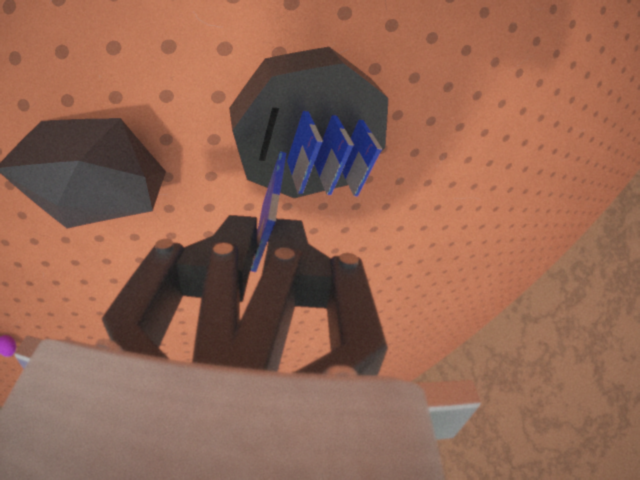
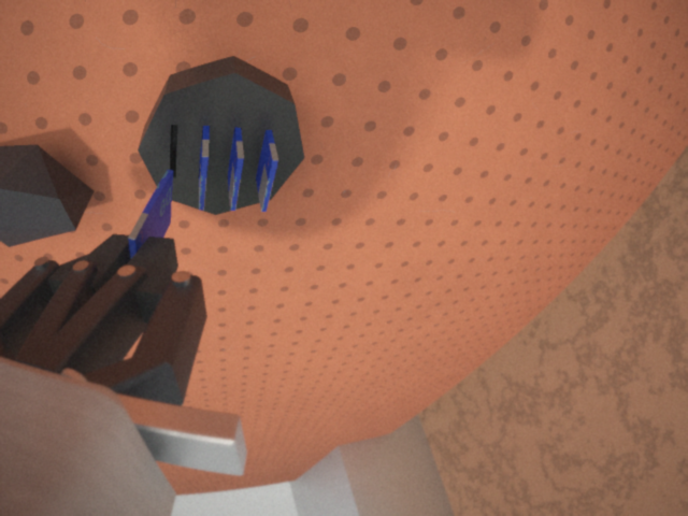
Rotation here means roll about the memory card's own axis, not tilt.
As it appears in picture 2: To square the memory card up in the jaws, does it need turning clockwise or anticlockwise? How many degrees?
14° anticlockwise

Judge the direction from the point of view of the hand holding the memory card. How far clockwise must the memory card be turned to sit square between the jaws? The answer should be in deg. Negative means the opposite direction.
-14

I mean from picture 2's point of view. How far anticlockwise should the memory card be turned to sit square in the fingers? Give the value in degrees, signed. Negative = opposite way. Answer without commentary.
14

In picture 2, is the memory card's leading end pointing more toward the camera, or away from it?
away

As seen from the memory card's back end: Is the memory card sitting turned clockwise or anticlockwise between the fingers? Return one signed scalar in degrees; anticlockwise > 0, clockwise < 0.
-14
